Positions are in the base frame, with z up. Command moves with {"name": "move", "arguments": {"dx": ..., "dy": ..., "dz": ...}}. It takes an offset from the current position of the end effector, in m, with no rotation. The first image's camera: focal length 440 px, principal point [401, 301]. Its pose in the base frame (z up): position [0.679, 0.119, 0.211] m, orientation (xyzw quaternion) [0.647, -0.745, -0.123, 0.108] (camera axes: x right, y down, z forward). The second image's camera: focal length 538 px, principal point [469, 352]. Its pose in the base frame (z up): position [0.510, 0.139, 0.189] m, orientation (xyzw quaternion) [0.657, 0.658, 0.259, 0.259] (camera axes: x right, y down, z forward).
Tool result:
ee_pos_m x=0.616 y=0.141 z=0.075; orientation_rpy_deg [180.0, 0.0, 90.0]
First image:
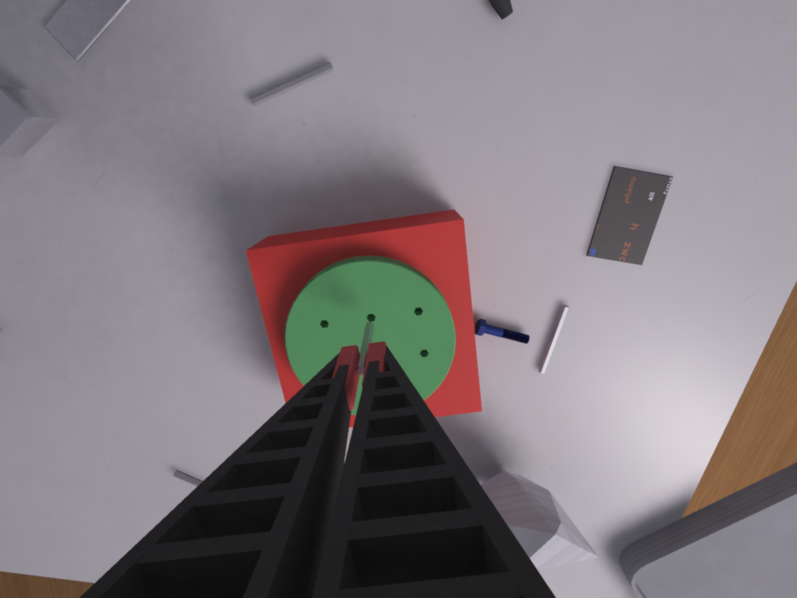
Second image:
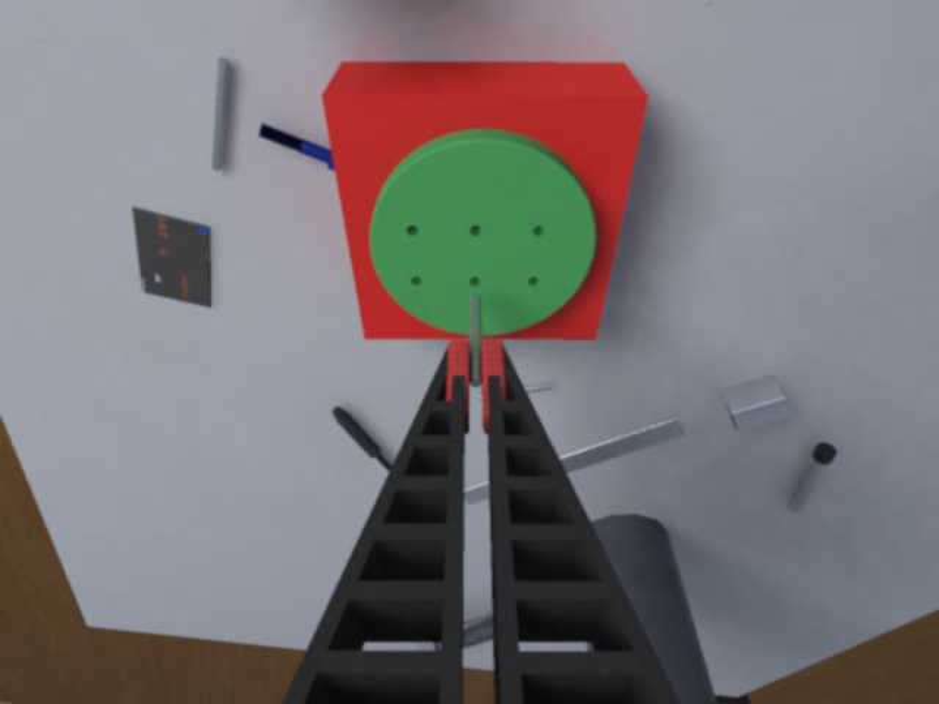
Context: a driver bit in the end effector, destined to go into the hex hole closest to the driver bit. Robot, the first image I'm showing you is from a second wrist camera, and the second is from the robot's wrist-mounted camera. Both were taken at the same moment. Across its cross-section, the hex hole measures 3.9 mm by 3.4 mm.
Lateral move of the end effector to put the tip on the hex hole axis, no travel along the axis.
{"name": "move", "arguments": {"dx": 0.000, "dy": 0.000, "dz": 0.000}}
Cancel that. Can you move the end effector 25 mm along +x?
{"name": "move", "arguments": {"dx": 0.025, "dy": 0.000, "dz": 0.000}}
